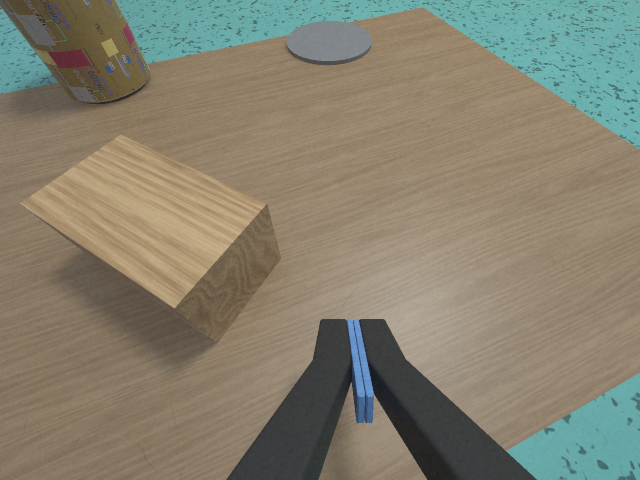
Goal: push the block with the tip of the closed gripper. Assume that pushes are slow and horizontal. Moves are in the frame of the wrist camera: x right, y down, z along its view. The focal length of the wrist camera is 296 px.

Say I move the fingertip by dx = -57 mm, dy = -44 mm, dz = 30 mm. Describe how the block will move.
It slides, and turns counterclockwise by about 10° (seen from above).

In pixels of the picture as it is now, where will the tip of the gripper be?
(223, 218)

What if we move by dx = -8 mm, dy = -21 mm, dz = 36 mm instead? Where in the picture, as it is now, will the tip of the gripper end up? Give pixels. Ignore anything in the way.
(327, 264)

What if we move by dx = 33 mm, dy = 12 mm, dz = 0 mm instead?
(440, 361)
